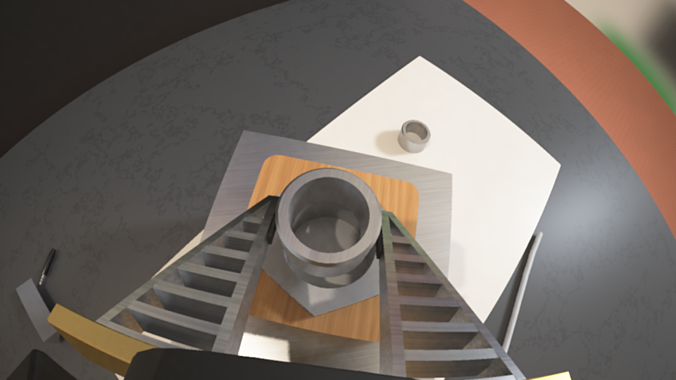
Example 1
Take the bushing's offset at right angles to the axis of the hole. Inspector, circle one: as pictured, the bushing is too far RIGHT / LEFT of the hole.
Left

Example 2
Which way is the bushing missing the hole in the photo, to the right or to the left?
It's missing it to the left.

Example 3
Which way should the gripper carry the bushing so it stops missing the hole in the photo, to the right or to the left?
It should carry it to the right.
